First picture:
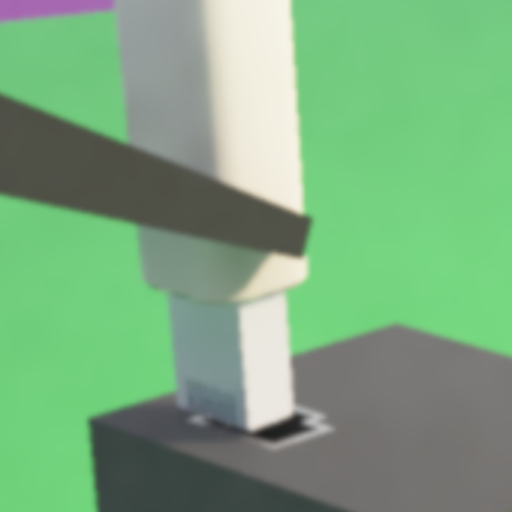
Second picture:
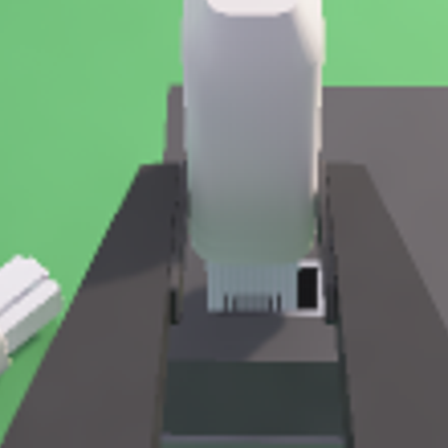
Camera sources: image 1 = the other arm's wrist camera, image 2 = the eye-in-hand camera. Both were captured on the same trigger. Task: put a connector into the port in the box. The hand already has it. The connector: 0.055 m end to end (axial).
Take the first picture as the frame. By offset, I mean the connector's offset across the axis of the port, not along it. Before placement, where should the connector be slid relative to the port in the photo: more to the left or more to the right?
It should be slid more to the right.
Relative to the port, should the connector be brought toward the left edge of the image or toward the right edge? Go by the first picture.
It should be brought toward the right edge.
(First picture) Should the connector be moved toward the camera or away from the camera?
toward the camera
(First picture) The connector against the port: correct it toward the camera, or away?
toward the camera
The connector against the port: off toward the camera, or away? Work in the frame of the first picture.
away
